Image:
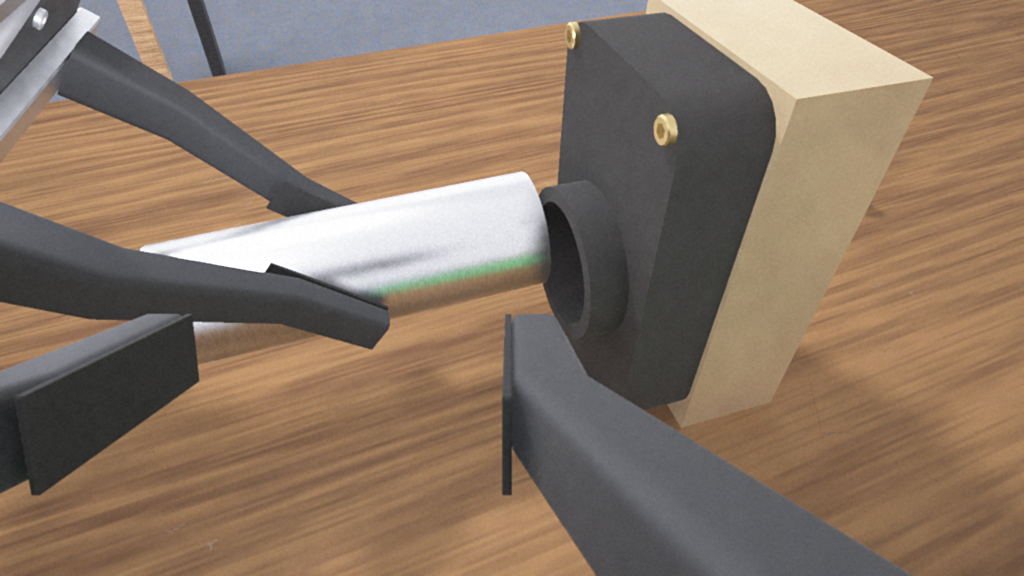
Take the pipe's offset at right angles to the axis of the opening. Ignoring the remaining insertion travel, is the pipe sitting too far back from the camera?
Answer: Yes.
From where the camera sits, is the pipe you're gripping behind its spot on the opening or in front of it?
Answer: Behind
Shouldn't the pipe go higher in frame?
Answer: No
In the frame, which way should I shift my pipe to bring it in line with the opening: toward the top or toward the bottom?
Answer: bottom
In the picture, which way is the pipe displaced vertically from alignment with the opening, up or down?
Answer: Up
